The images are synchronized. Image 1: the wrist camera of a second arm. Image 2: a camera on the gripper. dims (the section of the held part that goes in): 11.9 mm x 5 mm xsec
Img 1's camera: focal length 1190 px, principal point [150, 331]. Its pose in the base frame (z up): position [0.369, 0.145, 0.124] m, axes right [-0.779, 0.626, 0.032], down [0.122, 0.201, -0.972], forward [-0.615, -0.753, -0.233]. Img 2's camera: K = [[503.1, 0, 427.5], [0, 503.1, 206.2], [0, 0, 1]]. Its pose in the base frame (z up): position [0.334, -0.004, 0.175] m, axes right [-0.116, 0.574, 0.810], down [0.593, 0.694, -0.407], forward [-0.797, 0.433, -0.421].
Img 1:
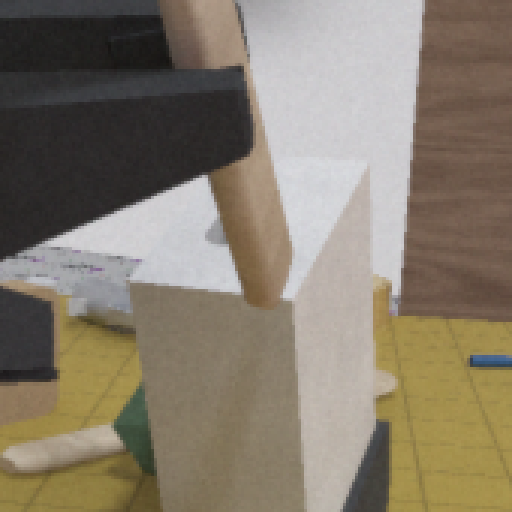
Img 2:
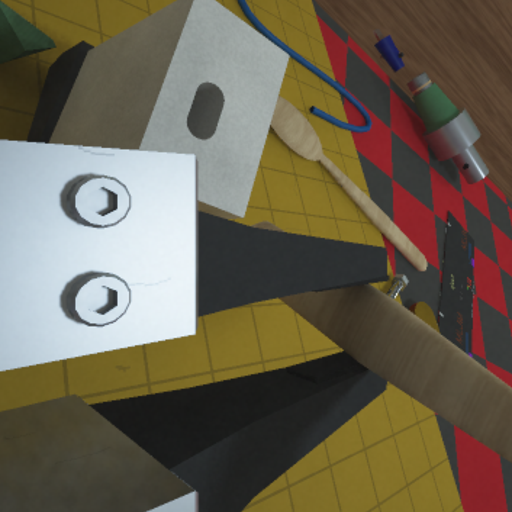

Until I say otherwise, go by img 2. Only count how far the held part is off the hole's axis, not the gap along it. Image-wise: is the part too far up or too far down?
Too far down
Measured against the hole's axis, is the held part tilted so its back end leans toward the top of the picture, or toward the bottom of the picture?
down
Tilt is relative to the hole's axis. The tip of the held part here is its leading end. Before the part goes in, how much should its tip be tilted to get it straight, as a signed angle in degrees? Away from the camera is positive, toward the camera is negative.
-11°
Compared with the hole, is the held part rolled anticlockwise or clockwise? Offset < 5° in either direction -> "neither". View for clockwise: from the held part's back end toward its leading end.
neither
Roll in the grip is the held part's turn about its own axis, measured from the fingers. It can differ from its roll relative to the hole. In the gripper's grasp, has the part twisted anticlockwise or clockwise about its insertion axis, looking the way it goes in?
Clockwise
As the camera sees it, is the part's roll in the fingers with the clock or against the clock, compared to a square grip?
with the clock
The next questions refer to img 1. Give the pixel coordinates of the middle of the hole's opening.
[232, 224]
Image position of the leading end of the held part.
[273, 290]
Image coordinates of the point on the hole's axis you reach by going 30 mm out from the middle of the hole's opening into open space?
[216, 51]
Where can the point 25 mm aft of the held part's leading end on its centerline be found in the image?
[241, 172]
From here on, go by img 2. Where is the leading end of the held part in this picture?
[247, 239]
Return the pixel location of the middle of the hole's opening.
[206, 110]
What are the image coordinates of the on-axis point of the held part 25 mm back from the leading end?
[308, 282]
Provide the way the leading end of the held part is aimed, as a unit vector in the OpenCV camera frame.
[-0.71, -0.29, 0.65]
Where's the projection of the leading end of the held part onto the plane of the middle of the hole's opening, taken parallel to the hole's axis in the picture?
[234, 239]
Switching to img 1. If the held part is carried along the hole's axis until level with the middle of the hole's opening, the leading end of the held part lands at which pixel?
[275, 320]
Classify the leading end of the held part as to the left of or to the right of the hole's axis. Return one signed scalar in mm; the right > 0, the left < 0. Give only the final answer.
+5
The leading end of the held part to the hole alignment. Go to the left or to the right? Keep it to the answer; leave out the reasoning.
left
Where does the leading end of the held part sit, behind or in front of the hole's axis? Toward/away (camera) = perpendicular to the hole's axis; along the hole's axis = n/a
in front
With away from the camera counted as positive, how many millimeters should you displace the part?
30 mm
